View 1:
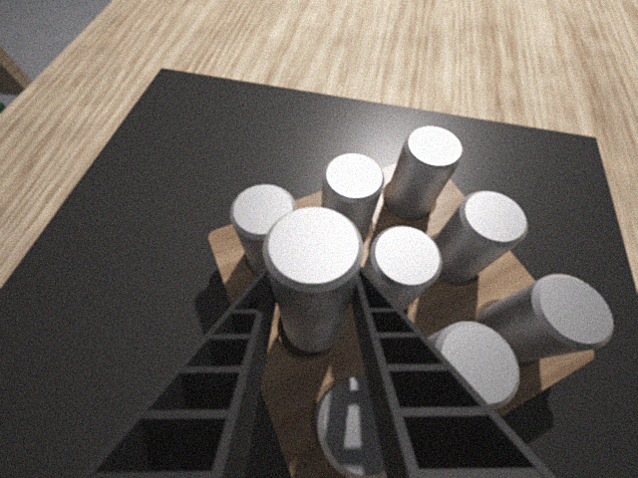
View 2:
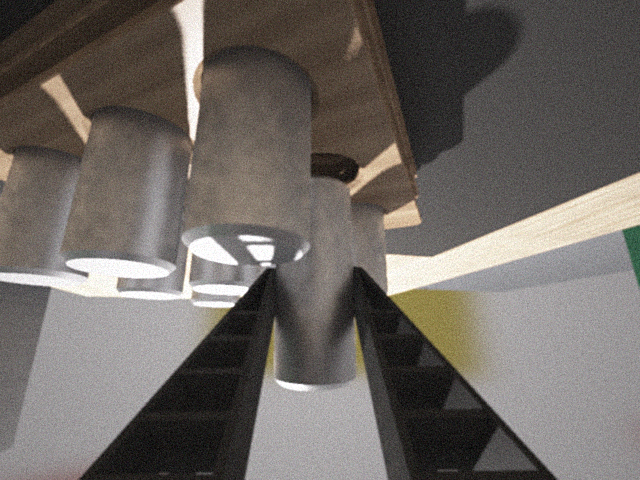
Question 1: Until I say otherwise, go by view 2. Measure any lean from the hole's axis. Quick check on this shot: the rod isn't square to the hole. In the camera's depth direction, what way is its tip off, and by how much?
Toward the camera, 5°
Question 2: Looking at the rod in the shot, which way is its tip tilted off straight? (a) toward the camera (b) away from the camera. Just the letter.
a
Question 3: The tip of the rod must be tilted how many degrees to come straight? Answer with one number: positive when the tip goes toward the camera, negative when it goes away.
-5°
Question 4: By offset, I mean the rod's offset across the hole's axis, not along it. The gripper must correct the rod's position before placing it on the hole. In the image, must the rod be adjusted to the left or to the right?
To the right
